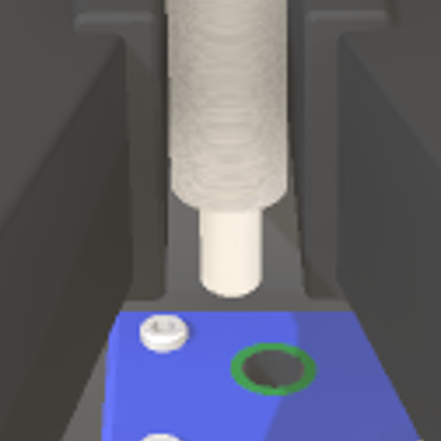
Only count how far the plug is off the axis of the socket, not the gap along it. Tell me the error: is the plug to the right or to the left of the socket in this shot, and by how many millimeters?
To the left, 4 millimeters
